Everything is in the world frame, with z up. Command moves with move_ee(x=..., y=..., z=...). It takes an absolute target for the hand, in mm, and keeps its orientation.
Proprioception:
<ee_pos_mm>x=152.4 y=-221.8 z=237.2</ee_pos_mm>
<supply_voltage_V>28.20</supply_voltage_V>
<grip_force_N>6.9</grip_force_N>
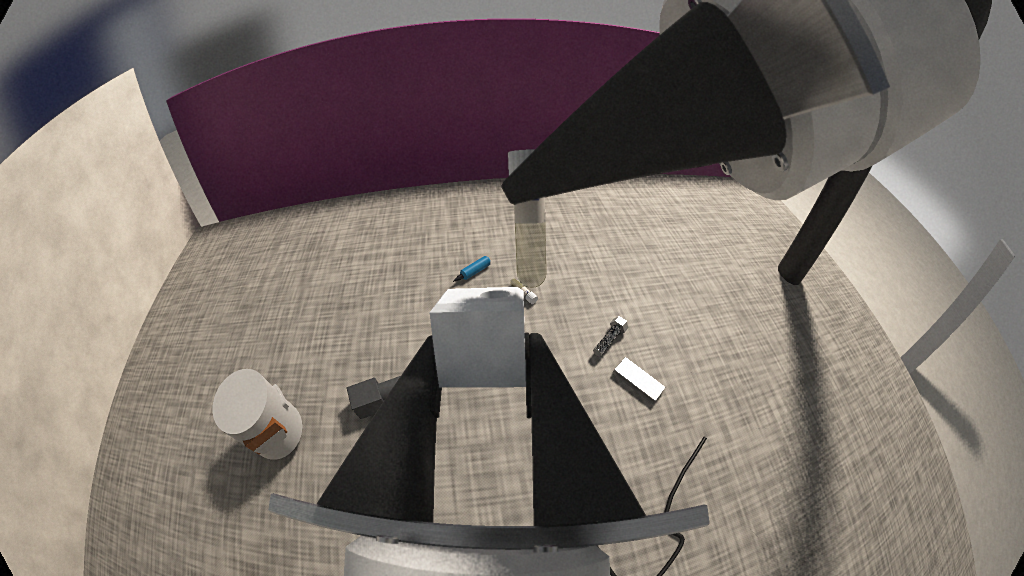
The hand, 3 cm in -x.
move_ee(x=122.4, y=-221.8, z=237.2)
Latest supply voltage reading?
28.20 V
